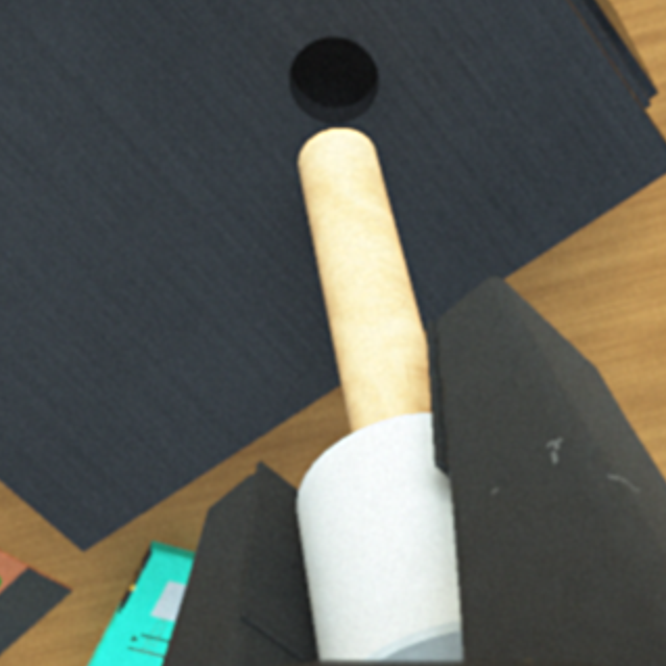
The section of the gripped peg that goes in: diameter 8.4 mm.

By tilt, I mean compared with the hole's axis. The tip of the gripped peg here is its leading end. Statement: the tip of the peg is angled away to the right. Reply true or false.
false

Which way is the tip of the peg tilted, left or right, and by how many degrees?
Left, 10 degrees

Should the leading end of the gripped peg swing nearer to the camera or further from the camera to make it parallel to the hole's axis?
Further

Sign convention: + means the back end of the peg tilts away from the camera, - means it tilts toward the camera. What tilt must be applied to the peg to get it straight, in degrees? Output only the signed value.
-12

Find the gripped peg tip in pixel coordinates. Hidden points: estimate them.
(335, 154)

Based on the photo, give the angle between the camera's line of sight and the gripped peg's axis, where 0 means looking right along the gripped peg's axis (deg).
37

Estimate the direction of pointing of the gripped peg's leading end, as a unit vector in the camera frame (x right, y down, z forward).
[-0.16, -0.72, 0.68]

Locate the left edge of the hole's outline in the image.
(288, 77)

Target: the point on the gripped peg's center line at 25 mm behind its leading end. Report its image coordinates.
(372, 310)

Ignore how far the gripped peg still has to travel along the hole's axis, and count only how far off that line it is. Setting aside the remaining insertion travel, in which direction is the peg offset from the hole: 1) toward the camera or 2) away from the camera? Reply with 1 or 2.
2

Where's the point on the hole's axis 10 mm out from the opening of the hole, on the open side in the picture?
(331, 114)

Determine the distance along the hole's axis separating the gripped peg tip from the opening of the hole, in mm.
8

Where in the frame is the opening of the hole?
(333, 81)
